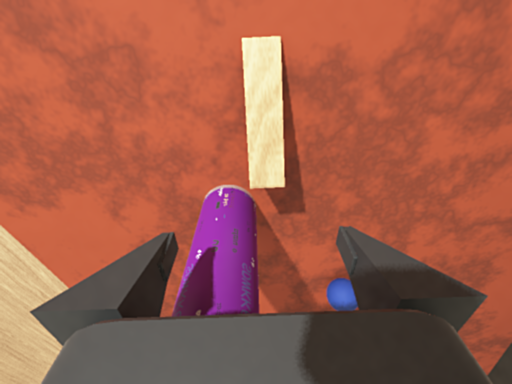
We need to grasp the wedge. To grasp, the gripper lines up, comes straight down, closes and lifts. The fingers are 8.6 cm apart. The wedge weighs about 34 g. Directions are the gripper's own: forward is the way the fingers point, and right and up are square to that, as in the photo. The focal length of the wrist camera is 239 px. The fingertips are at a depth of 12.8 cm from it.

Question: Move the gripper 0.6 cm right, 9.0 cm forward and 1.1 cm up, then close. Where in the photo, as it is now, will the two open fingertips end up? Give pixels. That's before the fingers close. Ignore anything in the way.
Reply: (209, 151) and (313, 148)

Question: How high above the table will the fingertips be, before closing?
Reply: 1.1 cm

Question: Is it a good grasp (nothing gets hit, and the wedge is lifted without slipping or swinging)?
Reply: Yes

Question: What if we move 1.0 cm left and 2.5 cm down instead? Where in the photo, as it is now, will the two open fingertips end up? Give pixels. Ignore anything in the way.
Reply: (169, 271) and (314, 266)

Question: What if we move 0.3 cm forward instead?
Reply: (178, 235) and (335, 230)

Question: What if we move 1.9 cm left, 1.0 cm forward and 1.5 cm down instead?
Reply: (154, 246) and (296, 242)

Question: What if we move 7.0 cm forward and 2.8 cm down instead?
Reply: (205, 205) and (306, 201)
